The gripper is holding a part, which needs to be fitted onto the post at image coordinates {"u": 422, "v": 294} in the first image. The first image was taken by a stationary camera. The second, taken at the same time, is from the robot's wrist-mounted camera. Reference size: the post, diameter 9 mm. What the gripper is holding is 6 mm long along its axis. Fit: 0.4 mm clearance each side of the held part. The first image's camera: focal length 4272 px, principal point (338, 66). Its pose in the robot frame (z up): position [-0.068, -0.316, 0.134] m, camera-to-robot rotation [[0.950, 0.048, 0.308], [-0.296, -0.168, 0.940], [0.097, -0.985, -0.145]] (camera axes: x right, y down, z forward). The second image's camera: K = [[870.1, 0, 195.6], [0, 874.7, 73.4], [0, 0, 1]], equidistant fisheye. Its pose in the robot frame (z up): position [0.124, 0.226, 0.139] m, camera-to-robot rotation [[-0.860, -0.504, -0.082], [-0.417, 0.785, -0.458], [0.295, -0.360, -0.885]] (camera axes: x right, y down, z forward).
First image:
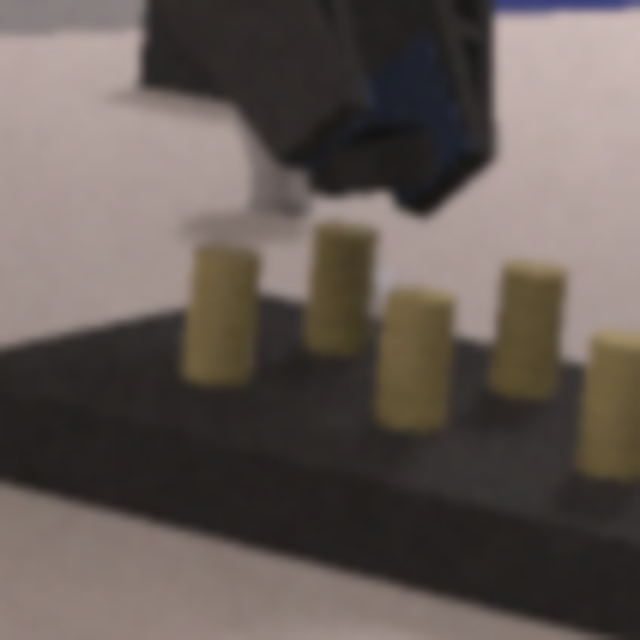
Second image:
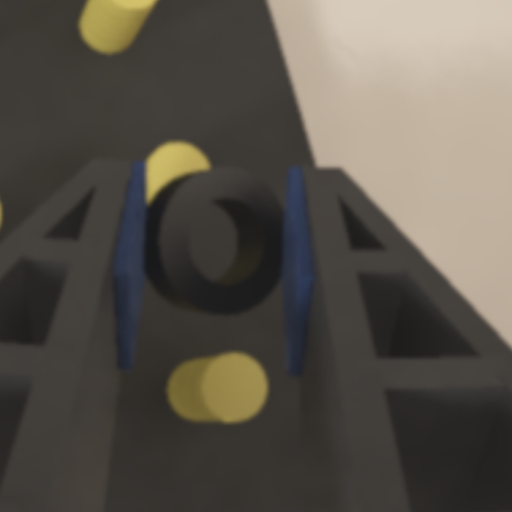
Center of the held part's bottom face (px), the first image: (372, 183)
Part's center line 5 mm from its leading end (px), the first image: (367, 145)
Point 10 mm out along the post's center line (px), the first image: (430, 216)
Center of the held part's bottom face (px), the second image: (201, 241)
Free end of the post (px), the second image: (179, 174)
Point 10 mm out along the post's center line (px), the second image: (202, 154)
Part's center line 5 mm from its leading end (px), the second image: (222, 241)
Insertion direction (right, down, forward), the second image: [-0.29, 0.36, 0.89]
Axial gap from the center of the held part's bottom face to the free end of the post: 12.0 mm
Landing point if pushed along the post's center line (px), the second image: (174, 258)
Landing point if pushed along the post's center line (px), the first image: (363, 274)

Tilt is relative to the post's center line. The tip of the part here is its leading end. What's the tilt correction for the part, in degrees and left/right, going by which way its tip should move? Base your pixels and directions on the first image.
14° left

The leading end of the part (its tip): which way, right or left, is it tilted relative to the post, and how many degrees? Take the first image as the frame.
Right, 14°

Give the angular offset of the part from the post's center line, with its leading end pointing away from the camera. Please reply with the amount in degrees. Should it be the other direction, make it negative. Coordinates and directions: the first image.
1

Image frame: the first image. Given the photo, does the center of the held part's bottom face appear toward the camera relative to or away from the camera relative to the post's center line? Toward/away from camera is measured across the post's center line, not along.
Away

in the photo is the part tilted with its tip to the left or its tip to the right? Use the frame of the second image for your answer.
left

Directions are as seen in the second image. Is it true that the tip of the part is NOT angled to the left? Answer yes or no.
no
